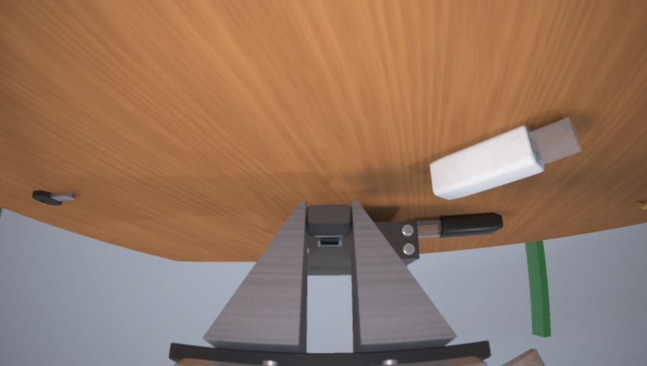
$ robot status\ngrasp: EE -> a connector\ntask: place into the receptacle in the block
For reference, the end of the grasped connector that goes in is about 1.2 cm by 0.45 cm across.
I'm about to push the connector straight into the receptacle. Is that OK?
Yes. It's lined up and straight, so slide it straight in.
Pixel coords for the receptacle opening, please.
[329, 241]
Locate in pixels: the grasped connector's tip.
[329, 232]
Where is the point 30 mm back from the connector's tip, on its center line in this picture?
[328, 214]
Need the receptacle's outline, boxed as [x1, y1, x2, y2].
[316, 236, 342, 246]
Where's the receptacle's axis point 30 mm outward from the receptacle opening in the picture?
[329, 227]
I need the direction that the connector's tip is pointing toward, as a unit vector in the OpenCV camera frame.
[0.02, 0.35, 0.94]
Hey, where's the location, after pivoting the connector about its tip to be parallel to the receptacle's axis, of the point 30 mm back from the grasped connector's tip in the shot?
[329, 214]
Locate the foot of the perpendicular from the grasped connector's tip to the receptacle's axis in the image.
[329, 232]
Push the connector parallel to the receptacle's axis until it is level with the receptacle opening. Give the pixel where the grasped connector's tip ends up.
[329, 240]
